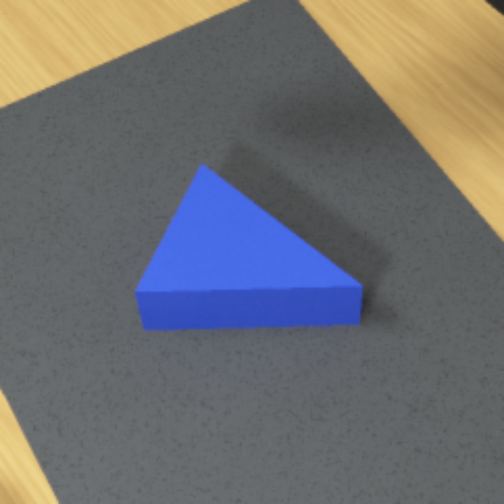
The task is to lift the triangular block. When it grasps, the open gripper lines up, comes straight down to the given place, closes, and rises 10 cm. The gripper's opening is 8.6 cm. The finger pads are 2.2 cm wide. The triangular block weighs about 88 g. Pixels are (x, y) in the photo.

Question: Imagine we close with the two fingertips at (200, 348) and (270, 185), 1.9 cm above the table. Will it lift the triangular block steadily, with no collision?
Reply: Yes.
